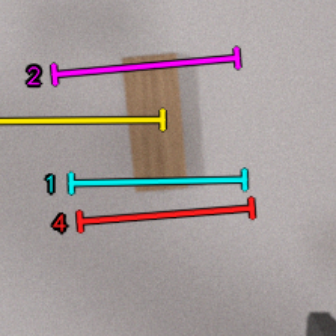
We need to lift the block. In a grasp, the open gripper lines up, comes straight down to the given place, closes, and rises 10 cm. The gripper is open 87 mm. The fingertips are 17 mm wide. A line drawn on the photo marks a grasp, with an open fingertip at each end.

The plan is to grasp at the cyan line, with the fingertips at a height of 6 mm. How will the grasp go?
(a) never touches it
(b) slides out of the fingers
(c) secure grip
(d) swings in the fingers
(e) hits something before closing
c
